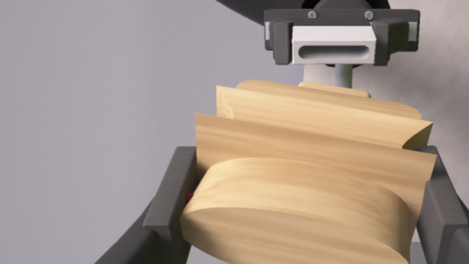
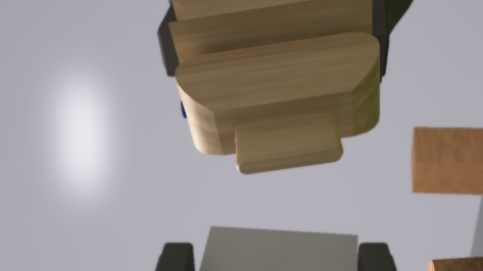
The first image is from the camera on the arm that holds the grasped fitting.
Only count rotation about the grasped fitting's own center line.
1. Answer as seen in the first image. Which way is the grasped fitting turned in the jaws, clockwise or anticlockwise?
clockwise

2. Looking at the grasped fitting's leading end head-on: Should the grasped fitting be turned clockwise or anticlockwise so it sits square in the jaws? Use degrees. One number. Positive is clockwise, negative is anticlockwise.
+6
